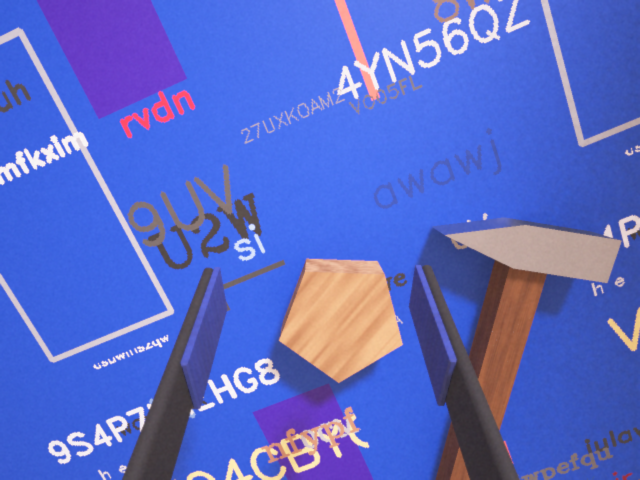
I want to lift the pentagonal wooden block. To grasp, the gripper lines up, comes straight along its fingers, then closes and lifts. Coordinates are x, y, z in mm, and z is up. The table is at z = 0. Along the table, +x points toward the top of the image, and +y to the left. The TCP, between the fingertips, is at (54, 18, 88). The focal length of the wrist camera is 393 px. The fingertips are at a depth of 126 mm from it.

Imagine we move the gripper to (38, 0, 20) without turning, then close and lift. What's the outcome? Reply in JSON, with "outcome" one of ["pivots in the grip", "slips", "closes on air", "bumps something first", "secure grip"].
{"outcome": "secure grip"}
